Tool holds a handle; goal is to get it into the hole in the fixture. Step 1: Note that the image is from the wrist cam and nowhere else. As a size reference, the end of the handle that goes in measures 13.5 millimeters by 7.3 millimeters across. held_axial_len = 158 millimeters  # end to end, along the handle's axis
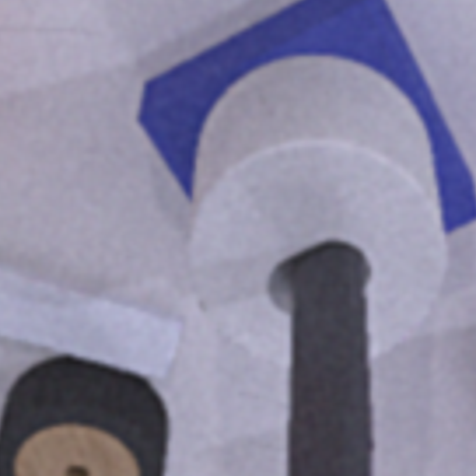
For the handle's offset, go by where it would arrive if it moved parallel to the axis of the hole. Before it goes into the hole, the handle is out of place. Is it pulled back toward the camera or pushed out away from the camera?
Pulled back
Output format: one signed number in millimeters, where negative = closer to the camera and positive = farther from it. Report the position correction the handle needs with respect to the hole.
4.1
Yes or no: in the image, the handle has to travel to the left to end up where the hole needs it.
Yes
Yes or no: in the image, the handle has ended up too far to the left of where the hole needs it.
No
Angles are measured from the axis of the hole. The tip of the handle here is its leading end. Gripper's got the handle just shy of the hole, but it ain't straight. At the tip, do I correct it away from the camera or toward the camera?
Toward
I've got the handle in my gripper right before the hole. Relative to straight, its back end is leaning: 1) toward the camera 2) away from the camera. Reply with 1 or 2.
1
